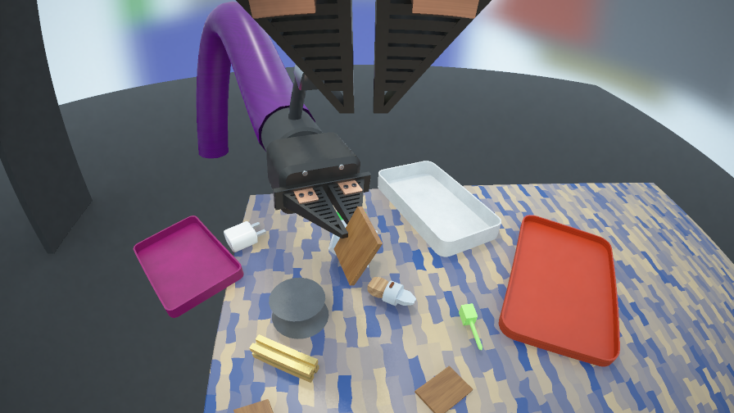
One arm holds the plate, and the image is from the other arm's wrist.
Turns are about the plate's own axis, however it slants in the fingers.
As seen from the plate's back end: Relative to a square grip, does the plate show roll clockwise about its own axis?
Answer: no
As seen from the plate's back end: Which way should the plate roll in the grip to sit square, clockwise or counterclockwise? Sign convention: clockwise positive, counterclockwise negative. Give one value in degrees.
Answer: 18
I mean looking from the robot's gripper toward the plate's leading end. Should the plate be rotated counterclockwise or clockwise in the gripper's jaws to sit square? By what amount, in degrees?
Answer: clockwise, 18°
